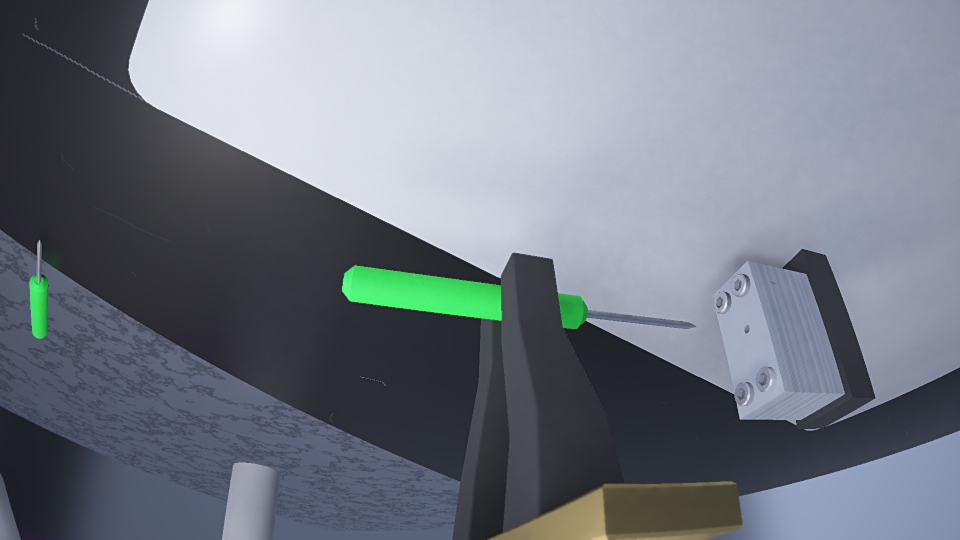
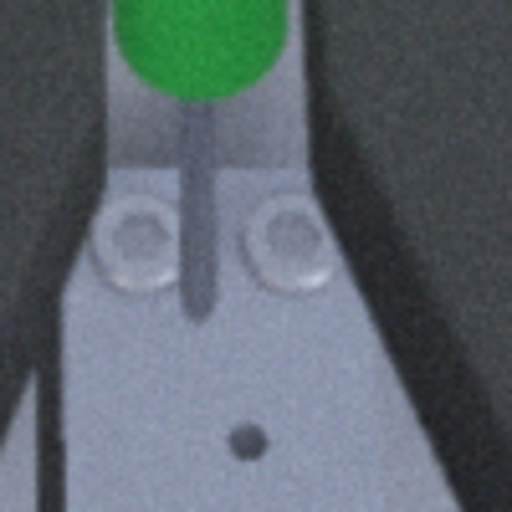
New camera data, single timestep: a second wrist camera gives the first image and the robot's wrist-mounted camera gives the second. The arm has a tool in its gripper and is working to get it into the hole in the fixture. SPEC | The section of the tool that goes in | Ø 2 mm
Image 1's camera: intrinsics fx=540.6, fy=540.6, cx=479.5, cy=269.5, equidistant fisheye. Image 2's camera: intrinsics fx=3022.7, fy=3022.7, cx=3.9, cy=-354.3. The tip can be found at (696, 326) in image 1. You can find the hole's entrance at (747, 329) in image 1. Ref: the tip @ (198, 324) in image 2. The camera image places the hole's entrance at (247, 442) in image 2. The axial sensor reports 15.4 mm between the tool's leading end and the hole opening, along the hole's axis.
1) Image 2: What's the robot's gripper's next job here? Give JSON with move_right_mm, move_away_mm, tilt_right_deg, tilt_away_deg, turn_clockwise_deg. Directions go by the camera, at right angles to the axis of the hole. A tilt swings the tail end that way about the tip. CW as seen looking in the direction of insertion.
{"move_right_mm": 3.5, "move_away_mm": -0.5, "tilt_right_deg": 2, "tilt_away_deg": 0, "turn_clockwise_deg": 0}
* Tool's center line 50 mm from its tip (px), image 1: (518, 305)
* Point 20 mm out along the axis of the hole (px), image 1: (690, 321)
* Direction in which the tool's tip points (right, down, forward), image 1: [0.98, 0.14, 0.18]
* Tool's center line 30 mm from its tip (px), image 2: (199, 73)
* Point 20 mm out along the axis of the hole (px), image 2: (264, 307)
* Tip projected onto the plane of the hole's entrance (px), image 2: (190, 426)
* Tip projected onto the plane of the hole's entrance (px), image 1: (739, 332)
